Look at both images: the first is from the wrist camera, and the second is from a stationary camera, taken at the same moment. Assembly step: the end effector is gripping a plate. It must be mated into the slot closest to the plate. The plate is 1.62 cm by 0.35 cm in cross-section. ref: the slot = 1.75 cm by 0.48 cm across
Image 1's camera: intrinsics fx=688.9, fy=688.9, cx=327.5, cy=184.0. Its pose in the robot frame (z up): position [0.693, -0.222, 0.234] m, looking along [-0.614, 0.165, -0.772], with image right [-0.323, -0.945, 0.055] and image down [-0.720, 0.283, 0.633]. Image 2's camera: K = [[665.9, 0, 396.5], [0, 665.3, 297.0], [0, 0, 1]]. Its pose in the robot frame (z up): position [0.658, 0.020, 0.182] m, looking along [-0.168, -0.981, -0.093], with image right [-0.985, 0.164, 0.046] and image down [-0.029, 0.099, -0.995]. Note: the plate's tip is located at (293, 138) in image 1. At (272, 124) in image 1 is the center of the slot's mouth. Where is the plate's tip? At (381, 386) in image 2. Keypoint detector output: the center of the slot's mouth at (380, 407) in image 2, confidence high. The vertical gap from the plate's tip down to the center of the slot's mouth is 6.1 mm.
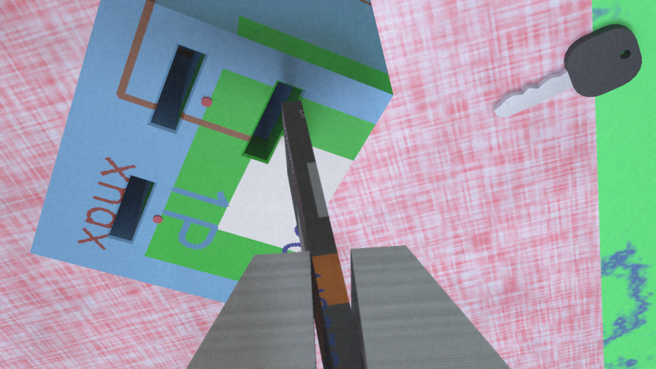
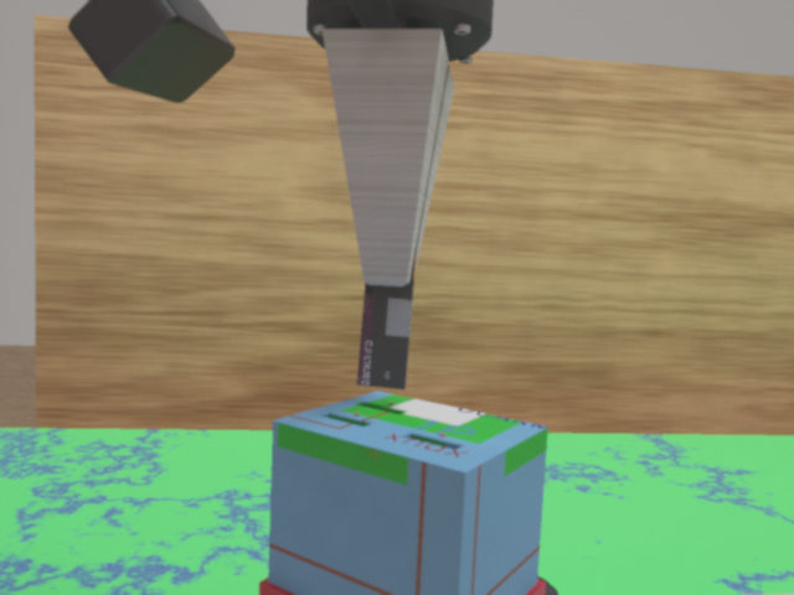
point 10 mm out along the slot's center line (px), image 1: (271, 155)
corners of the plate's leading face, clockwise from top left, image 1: (281, 101), (301, 99), (305, 171), (287, 173)
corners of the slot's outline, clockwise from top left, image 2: (355, 404), (364, 401), (406, 411), (398, 414)
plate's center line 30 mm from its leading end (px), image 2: (388, 298)
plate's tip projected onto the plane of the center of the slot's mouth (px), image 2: (380, 404)
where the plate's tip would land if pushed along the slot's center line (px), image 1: (293, 119)
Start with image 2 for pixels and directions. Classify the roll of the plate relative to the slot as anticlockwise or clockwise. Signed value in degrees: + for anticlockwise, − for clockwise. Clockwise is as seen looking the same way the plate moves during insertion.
27
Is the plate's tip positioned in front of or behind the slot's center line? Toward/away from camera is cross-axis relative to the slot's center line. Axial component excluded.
behind
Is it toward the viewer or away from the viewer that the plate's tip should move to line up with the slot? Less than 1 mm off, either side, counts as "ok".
toward
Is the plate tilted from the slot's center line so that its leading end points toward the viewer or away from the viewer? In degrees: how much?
toward, 6°
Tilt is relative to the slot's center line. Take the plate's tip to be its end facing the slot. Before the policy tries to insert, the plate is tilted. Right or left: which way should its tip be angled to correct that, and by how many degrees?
Right, 2 degrees
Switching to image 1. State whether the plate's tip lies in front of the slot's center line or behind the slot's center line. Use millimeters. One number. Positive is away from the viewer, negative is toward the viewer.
-1.1
